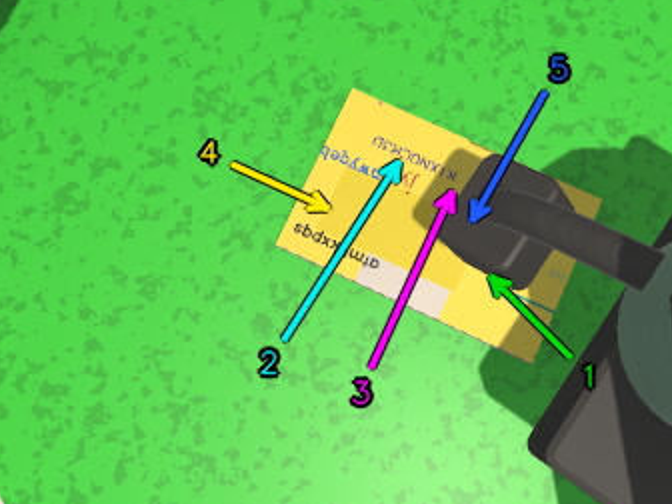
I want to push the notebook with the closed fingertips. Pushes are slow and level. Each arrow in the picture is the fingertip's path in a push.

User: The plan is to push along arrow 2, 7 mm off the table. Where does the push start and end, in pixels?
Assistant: From (284, 338) to (397, 163)

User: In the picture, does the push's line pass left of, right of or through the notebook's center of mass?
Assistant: Left of it

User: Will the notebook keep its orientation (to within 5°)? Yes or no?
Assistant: No
